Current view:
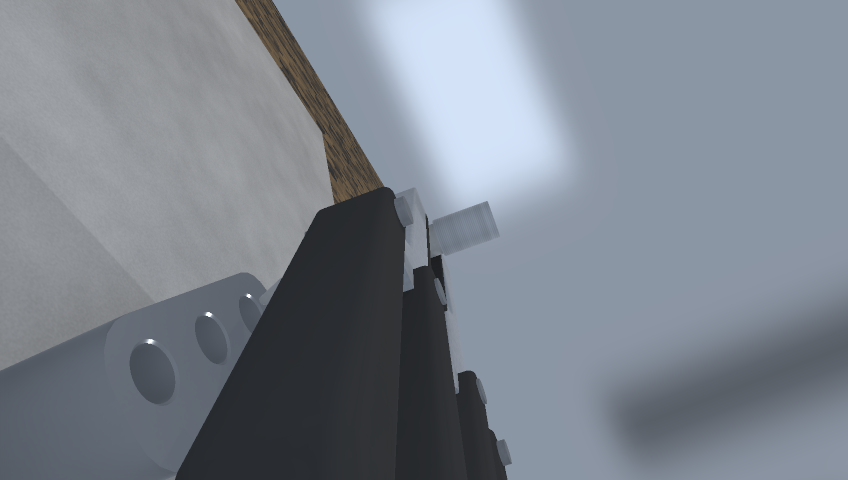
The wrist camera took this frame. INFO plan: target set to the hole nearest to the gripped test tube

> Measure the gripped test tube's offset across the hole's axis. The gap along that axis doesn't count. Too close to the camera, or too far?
Too close.
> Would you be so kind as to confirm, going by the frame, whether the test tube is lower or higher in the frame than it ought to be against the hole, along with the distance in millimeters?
Higher, 3 mm
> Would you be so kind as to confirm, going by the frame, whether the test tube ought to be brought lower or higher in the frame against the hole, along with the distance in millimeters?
Lower, 3 mm
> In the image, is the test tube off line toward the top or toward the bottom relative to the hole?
Toward the top
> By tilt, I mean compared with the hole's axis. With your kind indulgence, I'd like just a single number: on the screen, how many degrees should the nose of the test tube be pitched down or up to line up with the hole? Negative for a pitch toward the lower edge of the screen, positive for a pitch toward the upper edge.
-4°
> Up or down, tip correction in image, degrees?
Down 4°
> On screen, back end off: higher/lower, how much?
Lower, 4°
